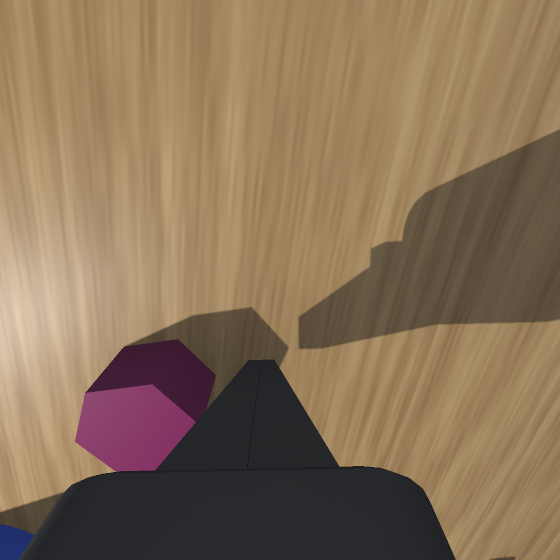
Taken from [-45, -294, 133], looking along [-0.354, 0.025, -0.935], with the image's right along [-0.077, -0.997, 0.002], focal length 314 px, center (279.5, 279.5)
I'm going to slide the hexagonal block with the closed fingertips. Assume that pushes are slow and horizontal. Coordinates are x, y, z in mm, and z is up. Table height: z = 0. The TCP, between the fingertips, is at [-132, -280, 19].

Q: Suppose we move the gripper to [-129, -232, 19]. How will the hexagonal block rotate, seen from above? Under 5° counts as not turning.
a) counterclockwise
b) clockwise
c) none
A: a

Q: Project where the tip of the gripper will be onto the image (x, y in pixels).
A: [153, 375]

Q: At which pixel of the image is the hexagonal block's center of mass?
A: [152, 405]

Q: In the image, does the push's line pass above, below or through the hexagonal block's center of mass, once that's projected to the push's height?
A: Above it

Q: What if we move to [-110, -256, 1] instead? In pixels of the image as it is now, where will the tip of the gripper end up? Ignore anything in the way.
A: [208, 315]

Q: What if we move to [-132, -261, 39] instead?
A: [210, 412]
